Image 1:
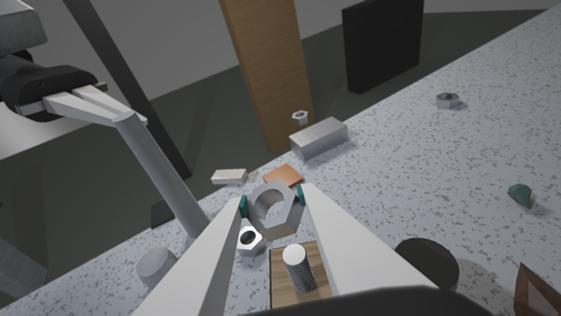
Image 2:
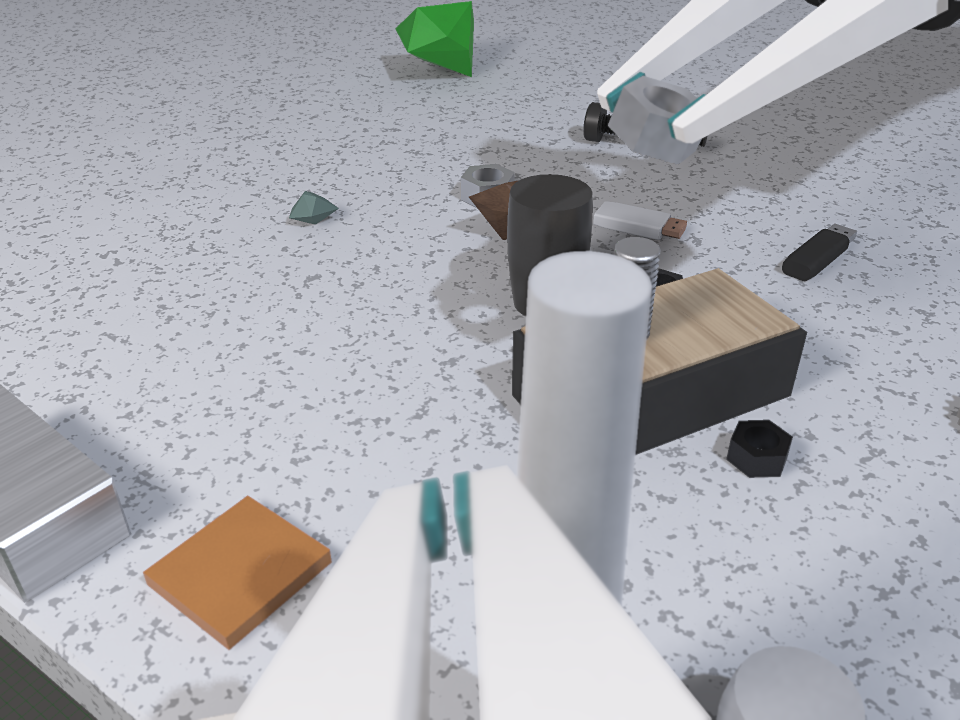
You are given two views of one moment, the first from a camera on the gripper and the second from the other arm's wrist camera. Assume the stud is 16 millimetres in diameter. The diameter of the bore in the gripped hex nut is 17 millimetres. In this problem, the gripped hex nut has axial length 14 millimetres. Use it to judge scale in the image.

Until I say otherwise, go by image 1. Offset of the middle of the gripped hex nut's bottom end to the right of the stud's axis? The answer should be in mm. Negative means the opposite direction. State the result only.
+0.1

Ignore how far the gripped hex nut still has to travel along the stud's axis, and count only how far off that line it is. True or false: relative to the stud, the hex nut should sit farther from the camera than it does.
True

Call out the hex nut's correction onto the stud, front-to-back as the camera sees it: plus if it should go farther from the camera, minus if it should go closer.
+1.0 mm

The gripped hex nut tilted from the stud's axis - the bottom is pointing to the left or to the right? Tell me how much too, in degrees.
14° right

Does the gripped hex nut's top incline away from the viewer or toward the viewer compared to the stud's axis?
toward
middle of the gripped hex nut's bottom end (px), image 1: [280, 215]
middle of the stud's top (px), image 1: [293, 254]
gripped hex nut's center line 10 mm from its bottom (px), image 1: [271, 206]
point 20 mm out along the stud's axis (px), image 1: [286, 234]
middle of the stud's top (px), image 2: [637, 247]
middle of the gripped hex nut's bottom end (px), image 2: [651, 139]
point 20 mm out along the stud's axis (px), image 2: [643, 193]
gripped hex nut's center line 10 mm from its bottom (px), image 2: [664, 110]
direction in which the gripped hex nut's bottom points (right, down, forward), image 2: [-0.27, 0.71, 0.65]
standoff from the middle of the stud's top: 38.4 mm
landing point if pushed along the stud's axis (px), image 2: [639, 246]
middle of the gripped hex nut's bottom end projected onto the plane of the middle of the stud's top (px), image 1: [294, 255]

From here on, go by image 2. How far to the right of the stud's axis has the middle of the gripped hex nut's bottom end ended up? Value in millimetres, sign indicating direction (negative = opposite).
+0.6

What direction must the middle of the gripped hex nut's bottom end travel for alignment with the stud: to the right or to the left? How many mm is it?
0.6 mm left
